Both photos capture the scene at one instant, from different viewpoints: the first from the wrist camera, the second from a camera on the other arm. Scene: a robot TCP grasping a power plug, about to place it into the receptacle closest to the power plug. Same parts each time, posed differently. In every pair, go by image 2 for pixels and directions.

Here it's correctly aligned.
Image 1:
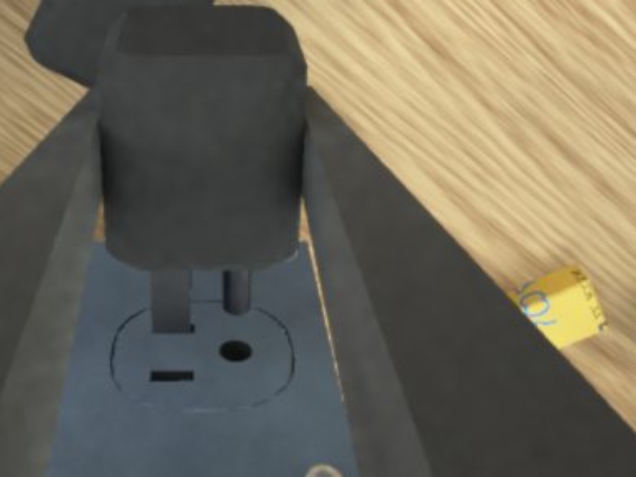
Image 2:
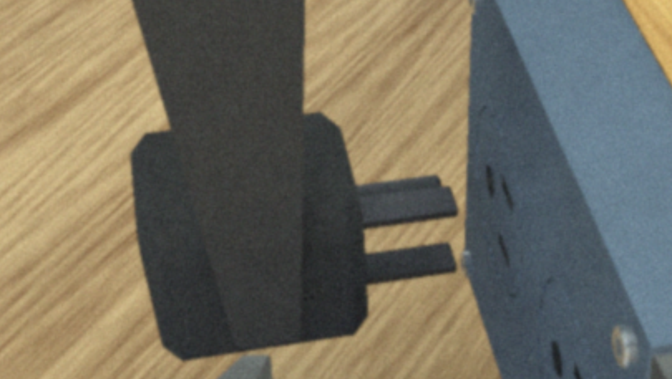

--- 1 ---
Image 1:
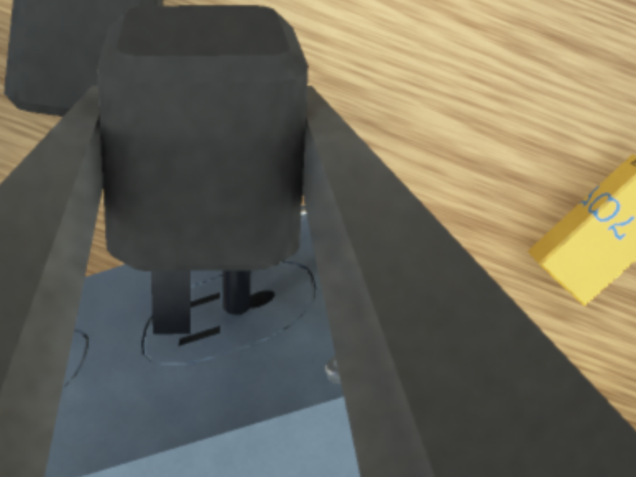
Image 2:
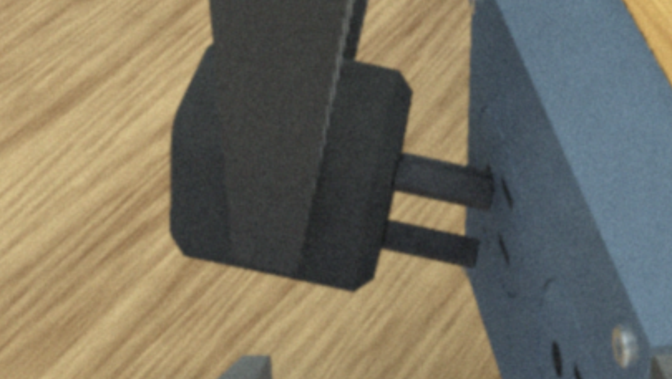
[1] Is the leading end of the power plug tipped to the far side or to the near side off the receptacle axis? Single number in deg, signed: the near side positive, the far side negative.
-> 8.9

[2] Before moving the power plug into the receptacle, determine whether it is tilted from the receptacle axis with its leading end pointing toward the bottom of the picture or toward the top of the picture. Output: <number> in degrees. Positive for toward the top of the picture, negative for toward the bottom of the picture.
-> -20.0

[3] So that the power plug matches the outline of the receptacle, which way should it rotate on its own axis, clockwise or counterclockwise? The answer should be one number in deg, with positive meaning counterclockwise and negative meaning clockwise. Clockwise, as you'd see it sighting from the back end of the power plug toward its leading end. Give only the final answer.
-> -0.9

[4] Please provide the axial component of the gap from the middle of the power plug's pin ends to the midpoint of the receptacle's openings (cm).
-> 0.3 cm

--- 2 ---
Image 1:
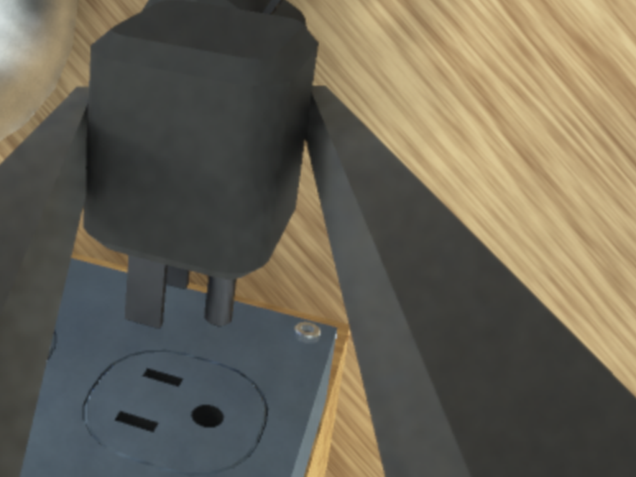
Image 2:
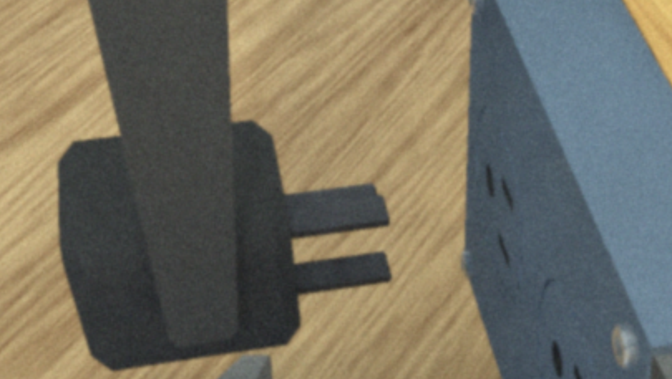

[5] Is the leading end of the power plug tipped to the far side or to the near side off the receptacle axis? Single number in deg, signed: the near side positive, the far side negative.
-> 0.1

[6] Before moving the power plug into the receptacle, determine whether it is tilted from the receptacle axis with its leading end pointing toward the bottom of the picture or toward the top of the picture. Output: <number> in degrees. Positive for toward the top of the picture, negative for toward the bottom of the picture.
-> -0.1

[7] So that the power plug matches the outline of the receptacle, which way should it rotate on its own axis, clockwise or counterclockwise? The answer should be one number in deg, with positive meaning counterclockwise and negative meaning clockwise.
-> 0.0

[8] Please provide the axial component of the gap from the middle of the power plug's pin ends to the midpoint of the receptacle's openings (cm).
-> 2.0 cm

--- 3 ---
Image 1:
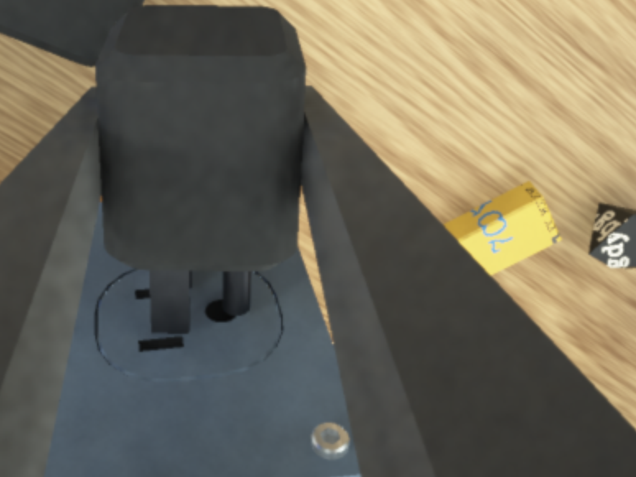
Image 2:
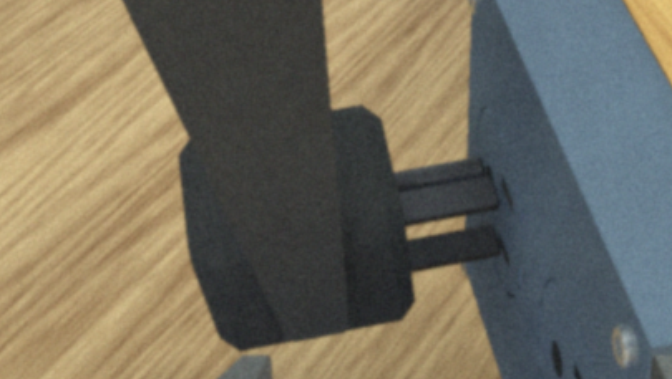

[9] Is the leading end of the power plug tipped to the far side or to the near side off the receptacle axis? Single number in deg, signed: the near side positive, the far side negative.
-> 5.1

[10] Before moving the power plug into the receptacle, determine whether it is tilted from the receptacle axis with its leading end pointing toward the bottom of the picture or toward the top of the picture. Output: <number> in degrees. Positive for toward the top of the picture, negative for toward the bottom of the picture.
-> 2.7

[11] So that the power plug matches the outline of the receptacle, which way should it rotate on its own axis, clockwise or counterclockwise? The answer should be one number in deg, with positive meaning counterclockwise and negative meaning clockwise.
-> 8.0

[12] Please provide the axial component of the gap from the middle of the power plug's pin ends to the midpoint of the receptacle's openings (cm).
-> 0.1 cm

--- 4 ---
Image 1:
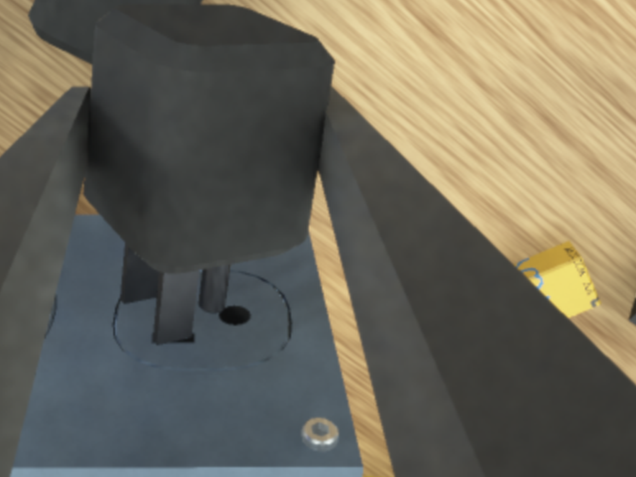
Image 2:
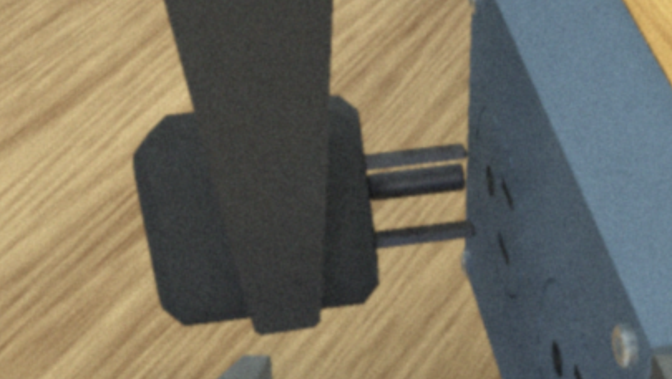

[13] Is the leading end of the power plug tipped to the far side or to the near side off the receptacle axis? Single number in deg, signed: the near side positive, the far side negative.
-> 7.5

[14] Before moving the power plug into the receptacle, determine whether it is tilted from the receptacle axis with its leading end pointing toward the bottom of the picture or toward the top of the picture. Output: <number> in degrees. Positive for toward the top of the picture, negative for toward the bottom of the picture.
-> -0.8

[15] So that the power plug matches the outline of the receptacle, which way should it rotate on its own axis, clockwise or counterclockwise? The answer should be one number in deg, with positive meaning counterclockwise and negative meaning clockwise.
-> -29.1

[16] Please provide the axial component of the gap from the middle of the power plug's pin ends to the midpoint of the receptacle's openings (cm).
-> 0.7 cm

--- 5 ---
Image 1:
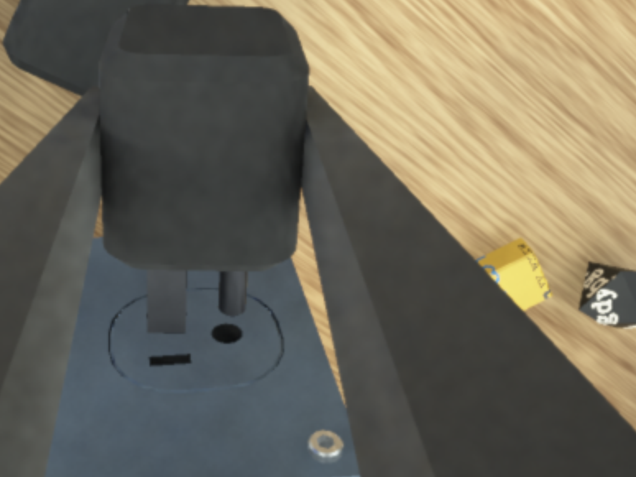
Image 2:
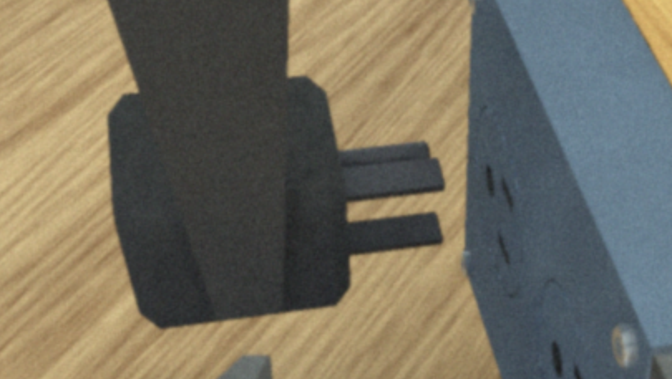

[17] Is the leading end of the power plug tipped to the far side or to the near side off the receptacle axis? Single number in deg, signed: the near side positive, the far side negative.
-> 1.0

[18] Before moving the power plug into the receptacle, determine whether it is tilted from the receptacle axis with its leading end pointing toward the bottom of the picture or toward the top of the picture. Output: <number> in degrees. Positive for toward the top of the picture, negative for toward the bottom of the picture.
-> -0.9

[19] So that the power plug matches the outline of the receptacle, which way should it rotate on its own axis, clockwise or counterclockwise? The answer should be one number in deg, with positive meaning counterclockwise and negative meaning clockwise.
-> 5.6

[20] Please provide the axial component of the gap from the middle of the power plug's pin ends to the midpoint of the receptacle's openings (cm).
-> 1.1 cm
